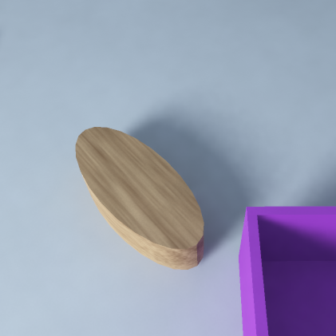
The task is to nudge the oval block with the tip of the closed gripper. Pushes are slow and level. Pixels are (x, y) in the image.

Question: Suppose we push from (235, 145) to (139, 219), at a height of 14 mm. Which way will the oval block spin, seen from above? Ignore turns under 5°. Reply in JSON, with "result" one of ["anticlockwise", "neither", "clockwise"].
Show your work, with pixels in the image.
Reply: In the image, it goes mostly left.
The center of mass is at (138, 194).
The push's line passes below the center of mass.
Pushing left, below the center of mass, turns it clockwise.
Answer: {"result": "clockwise"}
